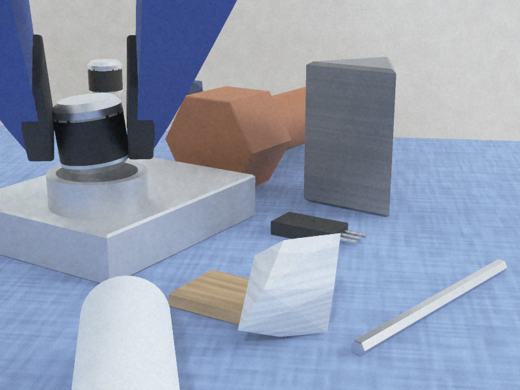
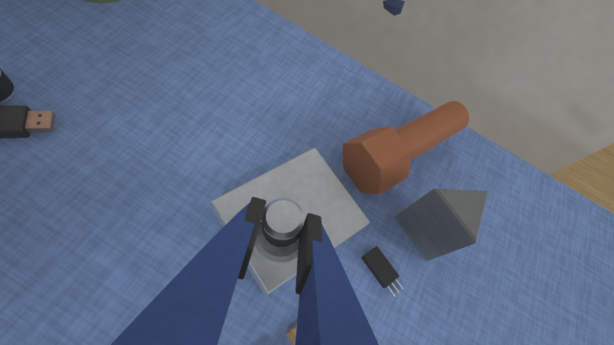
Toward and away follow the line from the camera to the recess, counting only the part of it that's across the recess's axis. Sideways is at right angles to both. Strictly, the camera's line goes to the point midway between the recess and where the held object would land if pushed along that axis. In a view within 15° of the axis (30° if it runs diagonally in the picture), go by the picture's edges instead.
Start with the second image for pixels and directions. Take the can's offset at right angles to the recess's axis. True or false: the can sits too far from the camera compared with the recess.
True
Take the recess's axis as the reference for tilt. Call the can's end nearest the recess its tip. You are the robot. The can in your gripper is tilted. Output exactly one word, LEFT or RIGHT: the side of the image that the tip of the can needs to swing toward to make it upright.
LEFT
